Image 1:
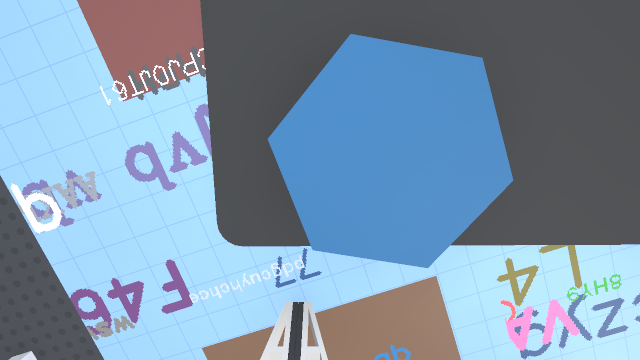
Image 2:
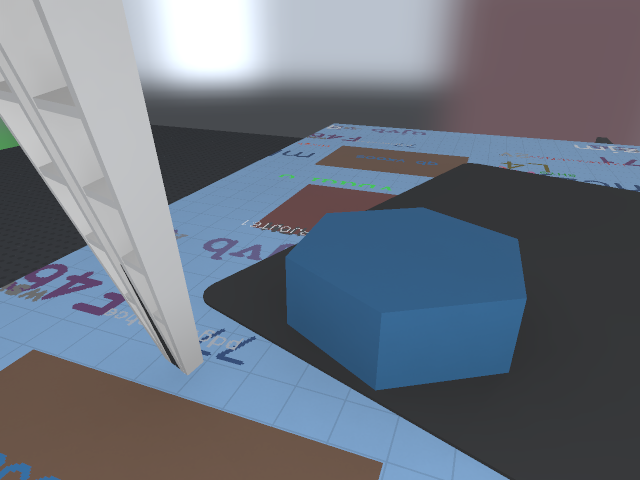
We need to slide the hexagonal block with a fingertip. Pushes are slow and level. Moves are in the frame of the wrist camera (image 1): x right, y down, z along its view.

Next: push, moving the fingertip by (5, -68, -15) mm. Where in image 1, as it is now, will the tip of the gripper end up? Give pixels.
(307, 161)

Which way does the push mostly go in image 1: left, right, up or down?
up

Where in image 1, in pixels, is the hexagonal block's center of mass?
(384, 154)

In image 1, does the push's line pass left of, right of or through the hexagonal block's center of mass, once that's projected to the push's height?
Left of it

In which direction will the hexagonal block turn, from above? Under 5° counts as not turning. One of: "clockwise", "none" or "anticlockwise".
clockwise
